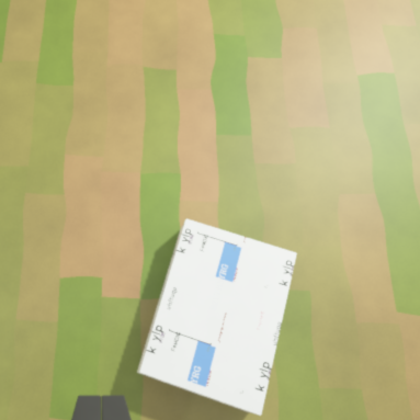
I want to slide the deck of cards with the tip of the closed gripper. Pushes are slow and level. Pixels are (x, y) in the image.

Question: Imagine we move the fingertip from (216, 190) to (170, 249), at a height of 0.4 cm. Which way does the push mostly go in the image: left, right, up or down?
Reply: down

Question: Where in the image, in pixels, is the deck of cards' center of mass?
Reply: (216, 312)

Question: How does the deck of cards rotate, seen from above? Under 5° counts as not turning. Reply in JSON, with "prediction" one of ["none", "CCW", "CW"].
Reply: {"prediction": "CCW"}
